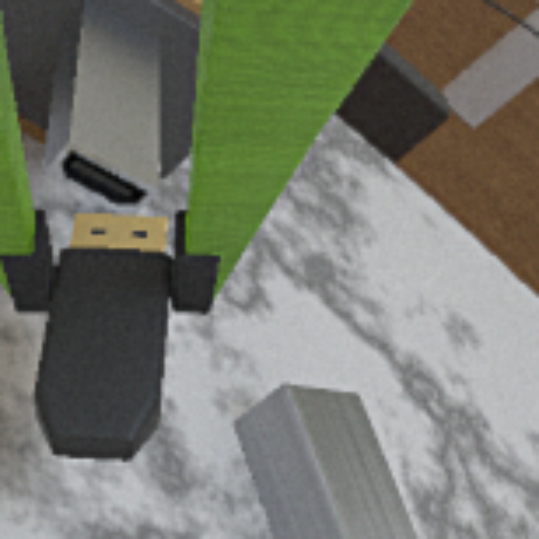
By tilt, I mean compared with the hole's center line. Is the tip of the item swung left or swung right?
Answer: It's swung right.
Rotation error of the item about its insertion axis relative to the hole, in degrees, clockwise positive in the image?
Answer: -36
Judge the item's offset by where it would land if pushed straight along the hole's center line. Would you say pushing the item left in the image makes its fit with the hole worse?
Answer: No
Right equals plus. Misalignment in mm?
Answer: 3.5 mm
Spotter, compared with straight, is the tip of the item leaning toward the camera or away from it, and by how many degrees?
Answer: Toward the camera, 2°
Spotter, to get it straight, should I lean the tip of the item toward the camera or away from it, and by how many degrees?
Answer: Away from the camera, 2°
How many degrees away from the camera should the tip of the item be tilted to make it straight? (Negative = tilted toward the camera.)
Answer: 2°
